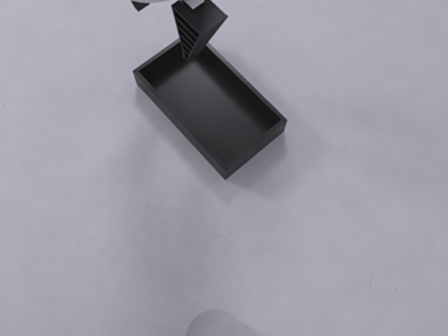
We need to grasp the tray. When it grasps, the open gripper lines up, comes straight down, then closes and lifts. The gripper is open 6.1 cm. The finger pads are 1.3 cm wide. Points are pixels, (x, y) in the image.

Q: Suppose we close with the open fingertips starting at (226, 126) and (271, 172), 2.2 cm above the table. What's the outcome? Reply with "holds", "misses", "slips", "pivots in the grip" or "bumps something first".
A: holds
